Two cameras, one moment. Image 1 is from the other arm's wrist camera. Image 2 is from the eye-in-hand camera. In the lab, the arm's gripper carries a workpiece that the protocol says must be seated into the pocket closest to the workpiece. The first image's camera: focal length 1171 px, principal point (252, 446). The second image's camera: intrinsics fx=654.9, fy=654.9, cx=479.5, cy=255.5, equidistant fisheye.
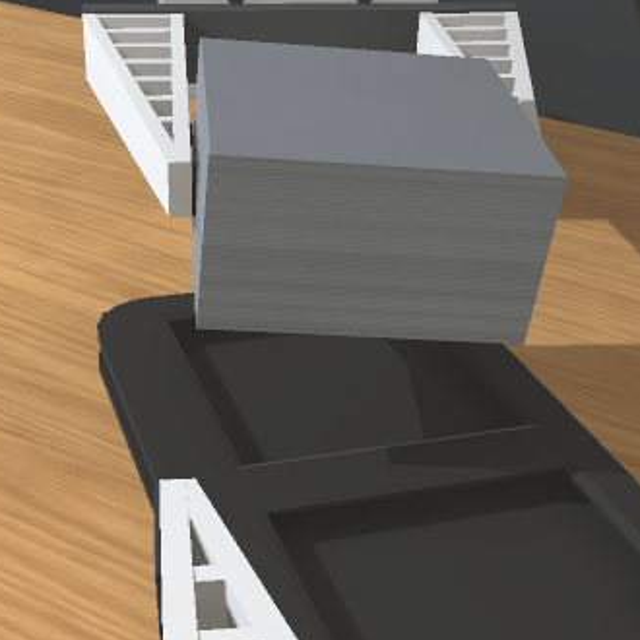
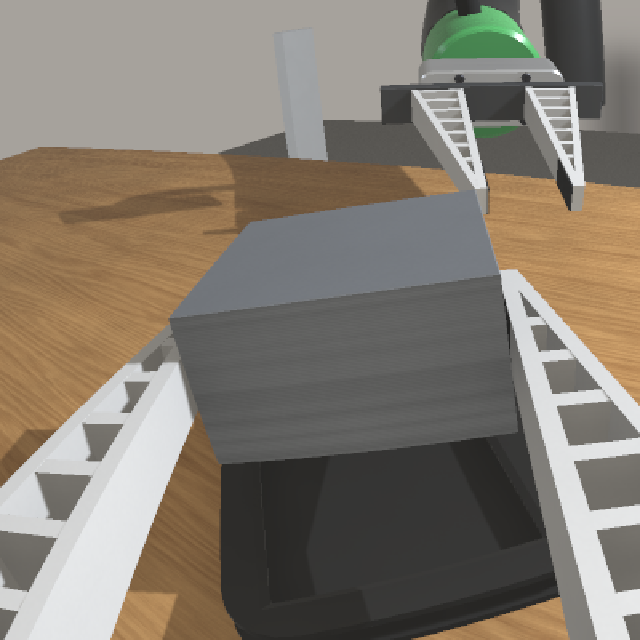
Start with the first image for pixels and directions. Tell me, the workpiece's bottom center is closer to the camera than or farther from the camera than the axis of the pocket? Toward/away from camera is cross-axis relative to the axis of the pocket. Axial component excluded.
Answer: Closer

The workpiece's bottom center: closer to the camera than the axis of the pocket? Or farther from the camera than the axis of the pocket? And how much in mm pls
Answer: 6 mm closer
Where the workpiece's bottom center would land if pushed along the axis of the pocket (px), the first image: (331, 379)

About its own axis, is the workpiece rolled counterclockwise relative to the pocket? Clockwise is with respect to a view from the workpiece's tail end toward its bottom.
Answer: No

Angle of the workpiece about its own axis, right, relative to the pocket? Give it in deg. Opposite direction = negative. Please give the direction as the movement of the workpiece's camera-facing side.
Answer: -13
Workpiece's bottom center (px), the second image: (373, 376)
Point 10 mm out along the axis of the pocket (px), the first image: (340, 325)
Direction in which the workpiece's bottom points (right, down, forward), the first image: [-0.09, 0.81, 0.59]
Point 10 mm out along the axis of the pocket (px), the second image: (375, 452)
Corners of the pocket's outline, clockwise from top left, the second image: (257, 437), (463, 394), (544, 534), (269, 601)

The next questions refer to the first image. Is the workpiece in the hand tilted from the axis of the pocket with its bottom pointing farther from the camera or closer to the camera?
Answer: Farther

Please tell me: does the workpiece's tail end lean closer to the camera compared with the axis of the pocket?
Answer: Yes
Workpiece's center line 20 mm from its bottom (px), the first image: (356, 165)
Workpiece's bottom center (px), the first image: (341, 260)

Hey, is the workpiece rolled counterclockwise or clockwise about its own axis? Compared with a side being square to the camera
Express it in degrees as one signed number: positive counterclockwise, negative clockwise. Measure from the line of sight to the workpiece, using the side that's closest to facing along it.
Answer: 11
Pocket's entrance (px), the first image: (336, 365)
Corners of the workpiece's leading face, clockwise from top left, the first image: (189, 189), (457, 205), (523, 345), (196, 329)
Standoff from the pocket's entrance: 28 mm
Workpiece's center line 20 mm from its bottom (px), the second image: (356, 296)

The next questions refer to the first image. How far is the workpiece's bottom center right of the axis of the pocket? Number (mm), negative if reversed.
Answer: -1

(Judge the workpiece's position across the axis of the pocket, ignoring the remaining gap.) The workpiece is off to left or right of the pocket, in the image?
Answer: Left
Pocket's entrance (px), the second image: (381, 483)
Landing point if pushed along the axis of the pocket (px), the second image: (389, 467)

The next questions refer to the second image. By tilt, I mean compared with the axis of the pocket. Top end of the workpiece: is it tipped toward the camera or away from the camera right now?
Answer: away

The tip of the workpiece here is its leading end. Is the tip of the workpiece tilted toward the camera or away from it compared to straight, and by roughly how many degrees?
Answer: Toward the camera, 3°
